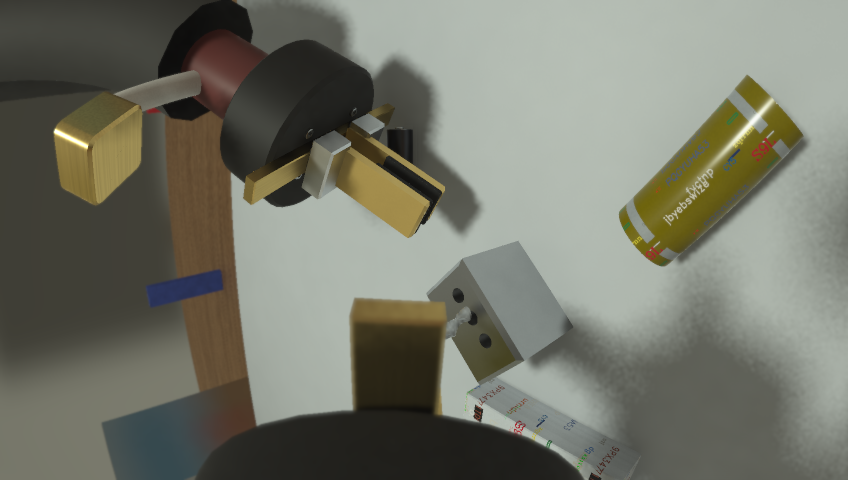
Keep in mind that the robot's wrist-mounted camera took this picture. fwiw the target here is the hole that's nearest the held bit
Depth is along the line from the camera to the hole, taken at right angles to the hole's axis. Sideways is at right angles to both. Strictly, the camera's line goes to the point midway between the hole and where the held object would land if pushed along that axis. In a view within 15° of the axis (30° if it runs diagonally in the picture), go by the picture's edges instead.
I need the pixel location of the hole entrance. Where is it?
[471, 318]
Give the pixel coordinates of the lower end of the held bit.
[468, 312]
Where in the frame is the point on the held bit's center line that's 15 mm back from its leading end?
[451, 328]
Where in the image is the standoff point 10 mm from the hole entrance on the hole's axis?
[454, 325]
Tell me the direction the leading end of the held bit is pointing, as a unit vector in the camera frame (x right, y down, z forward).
[0.48, -0.24, 0.84]
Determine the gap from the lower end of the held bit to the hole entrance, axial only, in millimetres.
3 mm
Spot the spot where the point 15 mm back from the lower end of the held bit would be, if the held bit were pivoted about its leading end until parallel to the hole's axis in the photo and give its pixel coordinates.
[441, 324]
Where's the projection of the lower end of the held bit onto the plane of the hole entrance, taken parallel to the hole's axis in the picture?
[472, 310]
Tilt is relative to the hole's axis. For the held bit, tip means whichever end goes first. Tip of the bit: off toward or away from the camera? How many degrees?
Away, 15°
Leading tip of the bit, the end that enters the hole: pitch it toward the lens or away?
Toward the lens
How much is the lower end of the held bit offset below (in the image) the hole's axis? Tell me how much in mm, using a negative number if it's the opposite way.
-2
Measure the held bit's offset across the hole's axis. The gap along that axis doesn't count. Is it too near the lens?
Yes
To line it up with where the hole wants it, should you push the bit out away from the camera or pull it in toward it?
Push out
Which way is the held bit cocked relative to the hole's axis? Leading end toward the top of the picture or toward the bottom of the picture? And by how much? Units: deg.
up, 11°
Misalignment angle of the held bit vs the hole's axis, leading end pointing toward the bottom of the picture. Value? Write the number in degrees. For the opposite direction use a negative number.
-11
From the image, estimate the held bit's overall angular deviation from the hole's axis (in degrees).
18°
